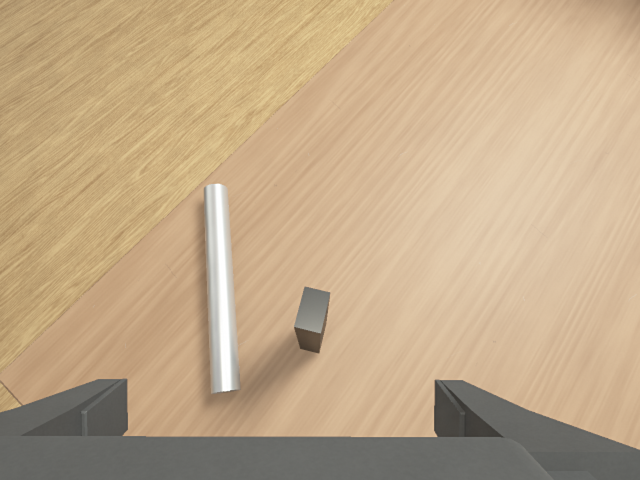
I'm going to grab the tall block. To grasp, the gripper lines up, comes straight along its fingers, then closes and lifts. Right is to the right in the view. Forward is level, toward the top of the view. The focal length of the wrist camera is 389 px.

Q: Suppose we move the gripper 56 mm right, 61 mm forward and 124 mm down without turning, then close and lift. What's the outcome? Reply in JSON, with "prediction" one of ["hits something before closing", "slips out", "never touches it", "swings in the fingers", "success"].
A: {"prediction": "hits something before closing"}
